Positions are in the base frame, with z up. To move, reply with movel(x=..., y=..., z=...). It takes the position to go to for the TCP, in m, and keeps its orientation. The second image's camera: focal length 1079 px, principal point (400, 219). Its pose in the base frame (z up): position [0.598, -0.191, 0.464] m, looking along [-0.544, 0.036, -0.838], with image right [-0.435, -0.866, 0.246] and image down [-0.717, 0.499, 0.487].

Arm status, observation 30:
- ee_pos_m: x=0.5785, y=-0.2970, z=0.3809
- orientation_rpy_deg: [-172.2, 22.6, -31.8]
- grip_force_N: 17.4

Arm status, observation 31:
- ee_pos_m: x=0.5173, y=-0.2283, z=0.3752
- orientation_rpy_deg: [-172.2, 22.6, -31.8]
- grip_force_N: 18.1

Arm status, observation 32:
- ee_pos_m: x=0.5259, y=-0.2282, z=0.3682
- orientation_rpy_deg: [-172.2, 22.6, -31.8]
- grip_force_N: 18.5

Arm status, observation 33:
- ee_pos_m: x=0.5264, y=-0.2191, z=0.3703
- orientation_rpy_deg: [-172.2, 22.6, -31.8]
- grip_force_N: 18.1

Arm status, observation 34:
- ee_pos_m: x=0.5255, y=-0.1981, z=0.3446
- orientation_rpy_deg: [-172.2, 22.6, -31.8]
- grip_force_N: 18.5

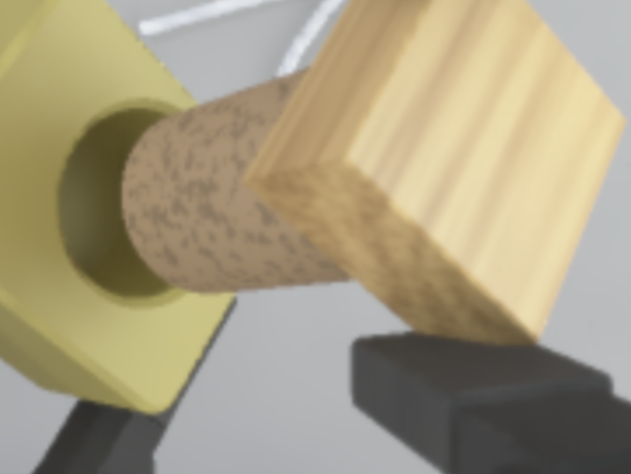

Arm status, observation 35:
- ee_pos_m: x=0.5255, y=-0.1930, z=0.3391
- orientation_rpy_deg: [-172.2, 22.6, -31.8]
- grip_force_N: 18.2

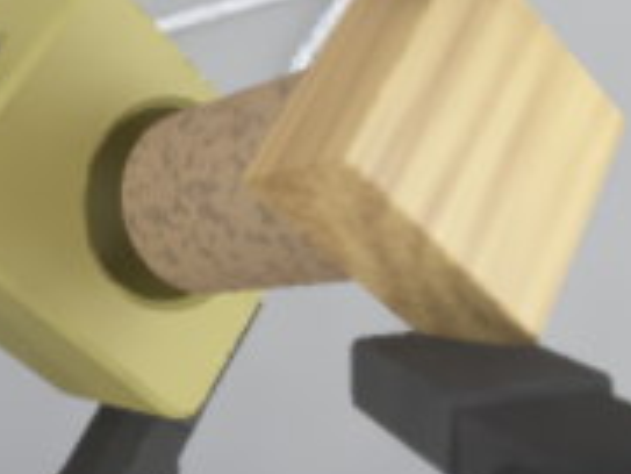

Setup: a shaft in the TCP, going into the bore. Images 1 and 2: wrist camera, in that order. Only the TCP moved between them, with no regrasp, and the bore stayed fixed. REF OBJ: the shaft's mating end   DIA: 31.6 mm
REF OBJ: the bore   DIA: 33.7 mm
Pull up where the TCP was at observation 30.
x=0.5785, y=-0.2970, z=0.3809
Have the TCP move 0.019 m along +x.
movel(x=0.5445, y=-0.1930, z=0.3391)
